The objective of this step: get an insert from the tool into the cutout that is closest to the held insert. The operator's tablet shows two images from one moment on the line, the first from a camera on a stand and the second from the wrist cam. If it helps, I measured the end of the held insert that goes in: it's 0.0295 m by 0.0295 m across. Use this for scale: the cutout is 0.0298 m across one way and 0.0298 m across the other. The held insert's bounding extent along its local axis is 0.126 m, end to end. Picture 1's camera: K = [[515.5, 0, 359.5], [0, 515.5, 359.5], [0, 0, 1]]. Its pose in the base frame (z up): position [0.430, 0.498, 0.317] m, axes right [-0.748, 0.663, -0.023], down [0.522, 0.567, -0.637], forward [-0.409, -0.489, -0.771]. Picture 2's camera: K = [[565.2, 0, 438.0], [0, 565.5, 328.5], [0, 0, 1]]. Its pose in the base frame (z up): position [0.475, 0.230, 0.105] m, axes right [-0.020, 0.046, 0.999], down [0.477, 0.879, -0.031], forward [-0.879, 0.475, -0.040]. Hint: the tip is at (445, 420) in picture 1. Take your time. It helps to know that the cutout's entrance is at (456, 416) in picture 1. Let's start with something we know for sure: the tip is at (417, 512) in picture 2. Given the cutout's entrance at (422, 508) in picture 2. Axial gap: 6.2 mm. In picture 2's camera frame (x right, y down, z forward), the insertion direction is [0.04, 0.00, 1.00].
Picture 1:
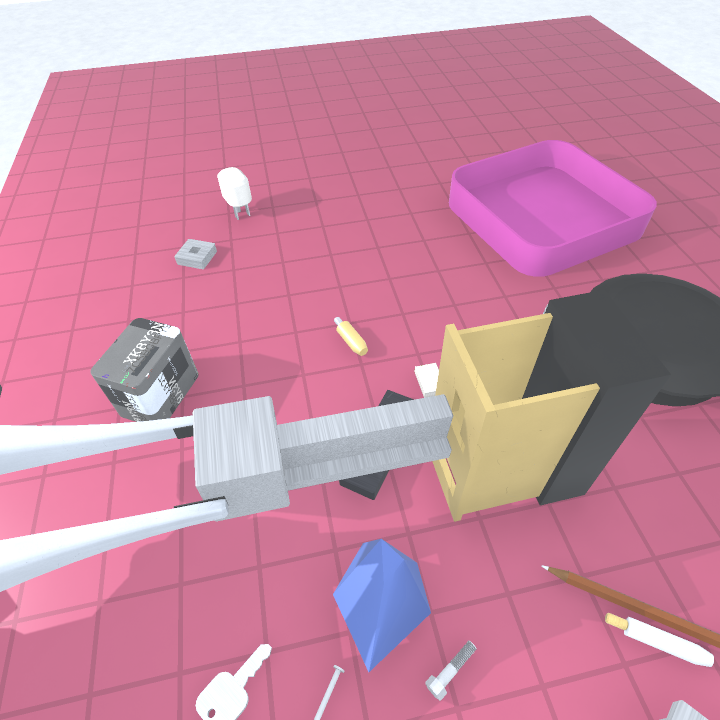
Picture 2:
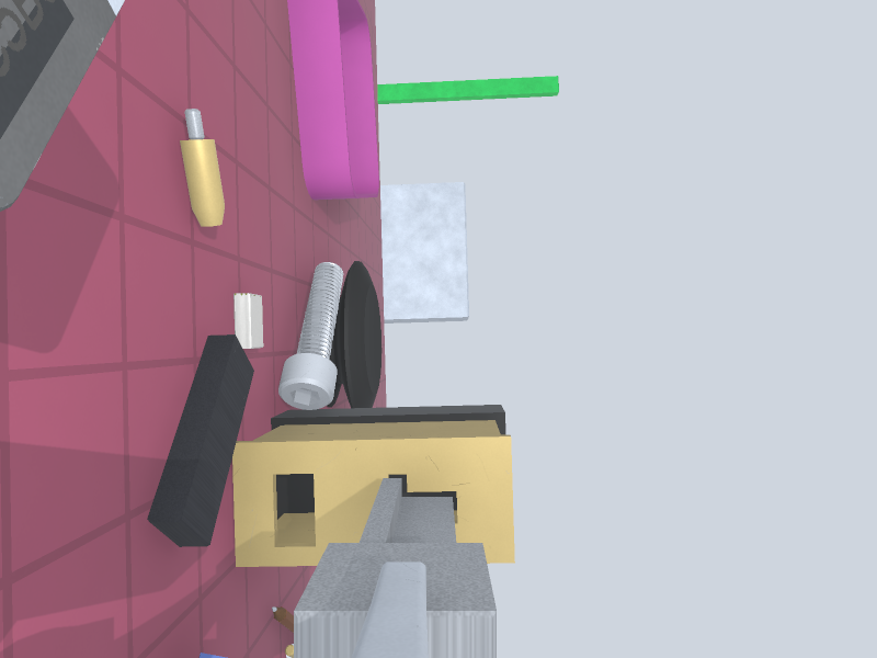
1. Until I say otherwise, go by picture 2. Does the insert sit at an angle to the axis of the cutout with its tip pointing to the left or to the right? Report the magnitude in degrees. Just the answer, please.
left, 2.2°
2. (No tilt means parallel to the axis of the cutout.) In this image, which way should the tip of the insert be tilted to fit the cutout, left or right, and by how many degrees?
Right, 2.2 degrees
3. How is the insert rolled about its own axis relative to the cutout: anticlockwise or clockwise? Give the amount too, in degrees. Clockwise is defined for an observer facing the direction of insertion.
clockwise, 1.8°
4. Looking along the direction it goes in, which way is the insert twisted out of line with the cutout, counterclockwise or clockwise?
It's twisted 1.8° clockwise out of line.
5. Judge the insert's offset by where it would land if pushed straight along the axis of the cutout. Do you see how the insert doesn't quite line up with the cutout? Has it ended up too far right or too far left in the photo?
It's ended up too far left.
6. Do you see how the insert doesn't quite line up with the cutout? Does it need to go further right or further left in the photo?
It needs to go further right.
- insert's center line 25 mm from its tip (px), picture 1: (400, 428)
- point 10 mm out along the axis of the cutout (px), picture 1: (438, 419)
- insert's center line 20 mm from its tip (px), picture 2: (416, 529)
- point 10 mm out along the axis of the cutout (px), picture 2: (421, 515)
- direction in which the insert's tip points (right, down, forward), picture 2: [0.00, 0.00, 1.00]
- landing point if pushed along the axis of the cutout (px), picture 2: (418, 507)
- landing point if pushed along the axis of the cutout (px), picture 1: (456, 417)
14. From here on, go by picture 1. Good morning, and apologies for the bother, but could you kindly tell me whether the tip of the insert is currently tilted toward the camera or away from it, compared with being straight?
Away
